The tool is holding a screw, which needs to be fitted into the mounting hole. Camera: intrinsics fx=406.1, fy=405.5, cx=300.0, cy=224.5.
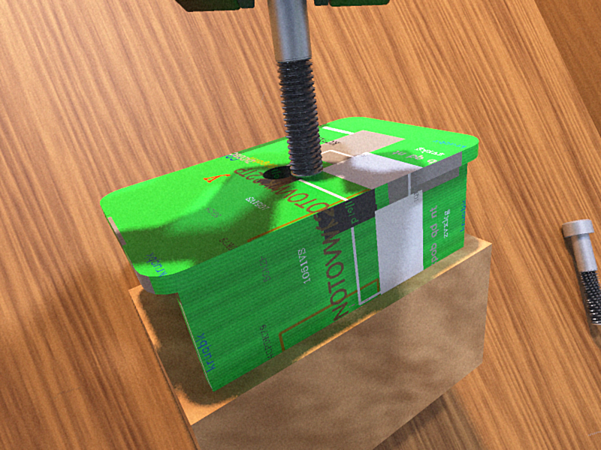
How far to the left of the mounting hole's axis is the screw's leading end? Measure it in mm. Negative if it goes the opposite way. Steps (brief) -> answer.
Tip at [307, 171], mounting hole at [280, 172]
Gap along the axis ≈ 0.2 mm
Pushed straight in, it lands at [307, 173]
Its miss has a component of 26.2 px to the right
Scale that way ≈ 5.51 px/mm
Offset = 26.2 / 5.51 = 4.8 mm
=> -4.8
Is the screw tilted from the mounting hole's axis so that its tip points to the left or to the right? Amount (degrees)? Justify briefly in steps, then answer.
Tip at [307, 171]
20 mm back along its center line: [292, 51]
If it were straight, that would be at [289, 51]
The difference has a component of 3.7 px to the right
At about 6.44 px/mm, that's 3.7 / 6.44 = 0.6 mm
Its rear end leans asin(0.6 / 20) = 2° that way, so its tip points to the left
=> 2° left
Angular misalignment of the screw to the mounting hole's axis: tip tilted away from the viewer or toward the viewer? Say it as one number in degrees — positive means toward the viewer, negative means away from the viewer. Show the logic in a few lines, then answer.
If it were straight, the screw would be seen about 70° from end-on
It's seen about 70° from end-on
Its rear end leans 70 - 70 = 0°
=> 0
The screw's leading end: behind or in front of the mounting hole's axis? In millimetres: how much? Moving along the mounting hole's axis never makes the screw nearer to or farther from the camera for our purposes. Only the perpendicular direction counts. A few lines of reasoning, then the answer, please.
Tip at [307, 171], mounting hole at [280, 172]
Gap along the axis ≈ 0.2 mm
Pushed straight in, it lands at [307, 173]
Its miss has a component of 5.2 px toward the viewer
Scale that way ≈ 1.9 px/mm
Offset = 5.2 / 1.9 = 2.7 mm
=> 2.7 mm in front
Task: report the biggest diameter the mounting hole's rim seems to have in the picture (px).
37
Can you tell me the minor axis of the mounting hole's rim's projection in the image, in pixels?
12
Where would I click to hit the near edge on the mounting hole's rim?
[281, 178]
